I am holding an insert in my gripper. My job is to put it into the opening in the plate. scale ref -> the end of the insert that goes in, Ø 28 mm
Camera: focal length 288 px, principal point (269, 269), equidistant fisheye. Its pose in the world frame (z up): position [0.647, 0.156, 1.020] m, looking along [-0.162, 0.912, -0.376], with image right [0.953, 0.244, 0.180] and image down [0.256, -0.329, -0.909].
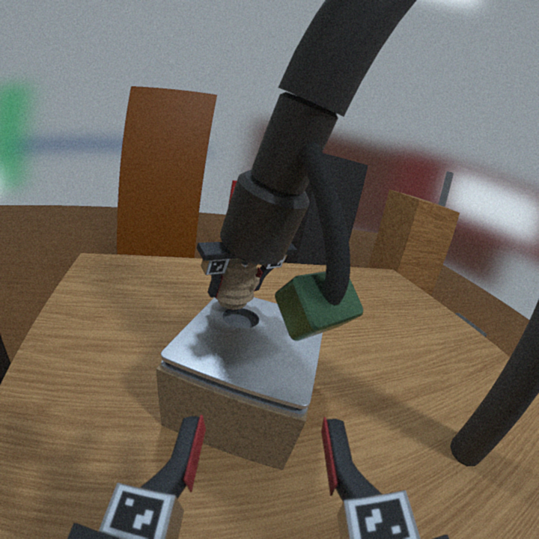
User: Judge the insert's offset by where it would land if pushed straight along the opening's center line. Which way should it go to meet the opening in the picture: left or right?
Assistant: Right
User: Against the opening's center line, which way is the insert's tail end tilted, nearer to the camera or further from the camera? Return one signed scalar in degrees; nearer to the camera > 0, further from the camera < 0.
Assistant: 2
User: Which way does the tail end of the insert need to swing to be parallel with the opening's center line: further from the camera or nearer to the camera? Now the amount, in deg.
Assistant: further, 2 degrees
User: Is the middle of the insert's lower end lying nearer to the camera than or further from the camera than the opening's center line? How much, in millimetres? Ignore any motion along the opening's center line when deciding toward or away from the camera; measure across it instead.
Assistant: further, 17 mm
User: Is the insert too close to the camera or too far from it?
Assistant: Too far
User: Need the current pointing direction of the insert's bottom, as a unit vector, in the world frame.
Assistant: [0.03, 0.04, -1.00]
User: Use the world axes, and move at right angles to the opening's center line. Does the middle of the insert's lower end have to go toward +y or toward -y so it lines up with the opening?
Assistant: -y
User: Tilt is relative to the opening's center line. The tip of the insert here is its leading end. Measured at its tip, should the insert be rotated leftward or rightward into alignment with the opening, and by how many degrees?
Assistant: Leftward, 3°
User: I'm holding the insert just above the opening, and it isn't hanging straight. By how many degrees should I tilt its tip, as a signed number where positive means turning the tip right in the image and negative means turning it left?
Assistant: -3°
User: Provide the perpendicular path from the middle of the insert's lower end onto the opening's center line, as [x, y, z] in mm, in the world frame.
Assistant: [14.3, -13.2, 0.0]
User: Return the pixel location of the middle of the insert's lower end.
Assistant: (232, 301)
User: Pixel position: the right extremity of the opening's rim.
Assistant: (258, 320)
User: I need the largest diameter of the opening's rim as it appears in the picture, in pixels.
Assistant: 35 px
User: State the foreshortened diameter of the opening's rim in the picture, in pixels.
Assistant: 19 px
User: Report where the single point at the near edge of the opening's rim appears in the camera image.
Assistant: (240, 327)
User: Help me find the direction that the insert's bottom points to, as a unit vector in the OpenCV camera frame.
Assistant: [-0.14, 0.90, 0.41]
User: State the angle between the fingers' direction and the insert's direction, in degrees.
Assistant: 18 degrees
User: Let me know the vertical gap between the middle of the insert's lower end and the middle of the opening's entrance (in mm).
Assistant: 5 mm
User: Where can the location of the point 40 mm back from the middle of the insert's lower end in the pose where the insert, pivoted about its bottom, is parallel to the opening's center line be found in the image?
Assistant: (238, 263)
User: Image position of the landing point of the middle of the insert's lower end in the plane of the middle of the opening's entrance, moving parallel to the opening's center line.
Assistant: (231, 306)
